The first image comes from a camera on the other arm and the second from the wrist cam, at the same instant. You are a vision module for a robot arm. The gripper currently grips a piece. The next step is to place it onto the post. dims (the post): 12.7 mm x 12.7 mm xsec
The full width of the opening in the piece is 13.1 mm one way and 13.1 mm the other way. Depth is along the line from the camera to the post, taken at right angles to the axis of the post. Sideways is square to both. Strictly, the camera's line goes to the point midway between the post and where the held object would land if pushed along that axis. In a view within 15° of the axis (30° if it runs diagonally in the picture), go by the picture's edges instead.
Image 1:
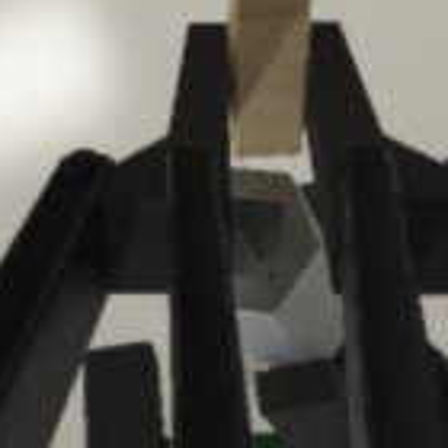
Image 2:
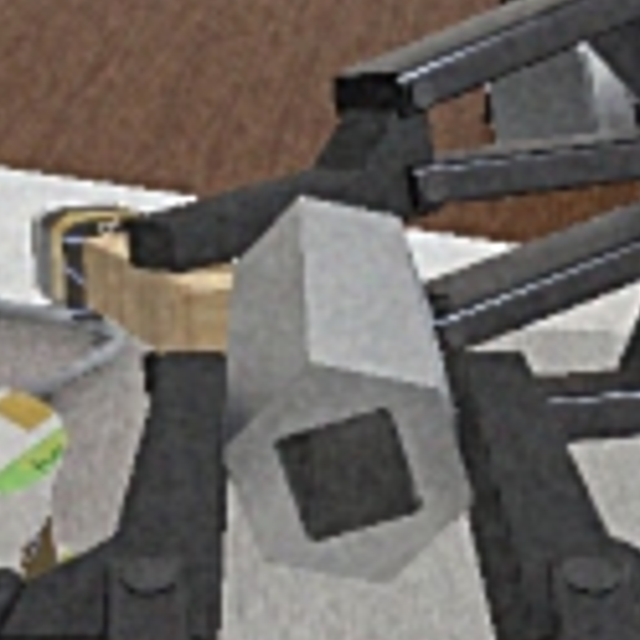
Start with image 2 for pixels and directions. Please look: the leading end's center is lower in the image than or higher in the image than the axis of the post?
Higher
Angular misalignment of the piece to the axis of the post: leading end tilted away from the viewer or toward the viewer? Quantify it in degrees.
10.6 degrees away
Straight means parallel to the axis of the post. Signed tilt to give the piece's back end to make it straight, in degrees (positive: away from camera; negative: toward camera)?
+10.6°
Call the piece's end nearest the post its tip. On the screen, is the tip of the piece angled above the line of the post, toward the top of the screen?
Yes
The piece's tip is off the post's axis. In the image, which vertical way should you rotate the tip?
Down
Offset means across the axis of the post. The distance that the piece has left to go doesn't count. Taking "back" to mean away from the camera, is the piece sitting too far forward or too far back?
too far back
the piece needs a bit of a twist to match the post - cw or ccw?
cw
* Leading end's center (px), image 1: [244, 236]
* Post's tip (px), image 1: [263, 137]
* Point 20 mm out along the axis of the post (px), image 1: [260, 211]
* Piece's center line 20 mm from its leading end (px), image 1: [267, 269]
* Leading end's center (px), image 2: [331, 286]
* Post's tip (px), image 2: [222, 320]
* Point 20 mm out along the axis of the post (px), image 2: [267, 342]
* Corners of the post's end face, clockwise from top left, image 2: [184, 287], [254, 279], [258, 353], [188, 362]
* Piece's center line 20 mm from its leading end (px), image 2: [337, 354]
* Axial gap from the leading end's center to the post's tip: 10.3 mm
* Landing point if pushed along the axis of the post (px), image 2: [305, 277]
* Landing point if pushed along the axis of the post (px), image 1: [245, 195]
